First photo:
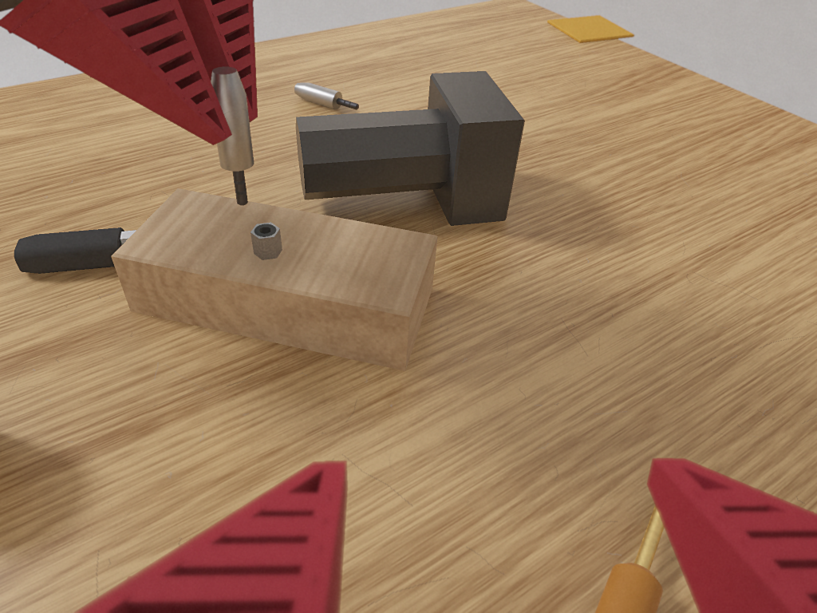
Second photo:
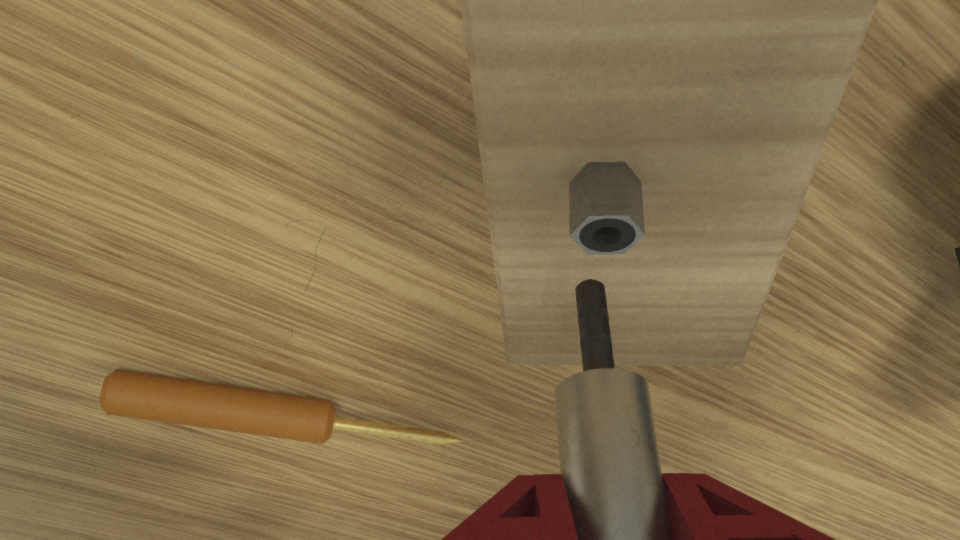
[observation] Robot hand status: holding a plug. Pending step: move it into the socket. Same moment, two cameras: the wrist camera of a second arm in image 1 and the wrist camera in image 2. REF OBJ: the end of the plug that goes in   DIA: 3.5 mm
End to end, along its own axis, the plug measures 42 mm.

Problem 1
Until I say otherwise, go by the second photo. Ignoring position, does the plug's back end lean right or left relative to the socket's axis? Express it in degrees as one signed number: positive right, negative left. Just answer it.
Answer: 3.9

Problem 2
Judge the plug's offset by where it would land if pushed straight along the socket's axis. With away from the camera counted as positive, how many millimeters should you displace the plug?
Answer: 5.5 mm

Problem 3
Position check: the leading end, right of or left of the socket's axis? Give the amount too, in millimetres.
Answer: left, 2.4 mm

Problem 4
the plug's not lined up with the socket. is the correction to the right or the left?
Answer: to the right
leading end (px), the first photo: (242, 203)
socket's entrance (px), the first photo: (265, 230)
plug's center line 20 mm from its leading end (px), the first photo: (234, 145)
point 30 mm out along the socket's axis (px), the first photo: (254, 149)
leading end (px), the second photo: (589, 285)
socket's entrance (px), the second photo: (607, 235)
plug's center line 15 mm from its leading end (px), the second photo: (602, 399)
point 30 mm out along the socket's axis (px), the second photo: (617, 452)
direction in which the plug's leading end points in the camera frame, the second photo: [-0.01, -0.81, 0.58]
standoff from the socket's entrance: 11.2 mm
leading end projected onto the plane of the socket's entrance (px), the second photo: (587, 210)
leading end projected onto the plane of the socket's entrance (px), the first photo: (247, 232)

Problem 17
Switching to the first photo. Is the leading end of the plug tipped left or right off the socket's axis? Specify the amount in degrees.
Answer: left, 1.0 degrees

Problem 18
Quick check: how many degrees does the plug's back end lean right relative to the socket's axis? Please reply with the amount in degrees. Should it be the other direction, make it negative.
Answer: 1.0
